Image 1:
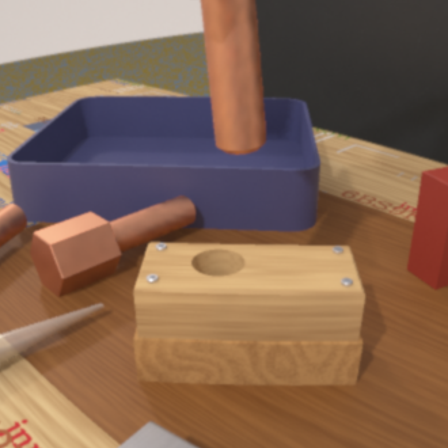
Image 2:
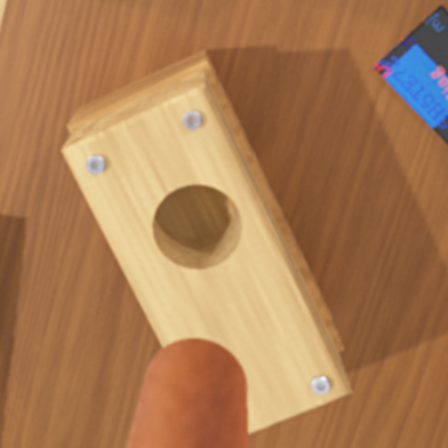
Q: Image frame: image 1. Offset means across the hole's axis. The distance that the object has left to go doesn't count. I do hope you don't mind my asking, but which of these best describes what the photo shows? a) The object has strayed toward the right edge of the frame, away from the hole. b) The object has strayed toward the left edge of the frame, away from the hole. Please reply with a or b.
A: a

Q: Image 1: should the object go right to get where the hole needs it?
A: no

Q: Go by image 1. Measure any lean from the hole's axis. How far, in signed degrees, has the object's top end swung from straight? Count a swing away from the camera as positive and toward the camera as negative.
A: -2°

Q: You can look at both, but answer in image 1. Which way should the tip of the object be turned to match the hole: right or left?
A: Left

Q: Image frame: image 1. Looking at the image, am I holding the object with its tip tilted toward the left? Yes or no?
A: No

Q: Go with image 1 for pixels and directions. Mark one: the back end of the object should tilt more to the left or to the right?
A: right

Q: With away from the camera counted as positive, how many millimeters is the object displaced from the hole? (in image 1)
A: -4.2 mm

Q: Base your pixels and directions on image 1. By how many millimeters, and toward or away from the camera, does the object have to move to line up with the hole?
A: 4.2 mm away from the camera.

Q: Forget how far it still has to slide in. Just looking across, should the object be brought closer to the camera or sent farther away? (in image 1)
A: farther away
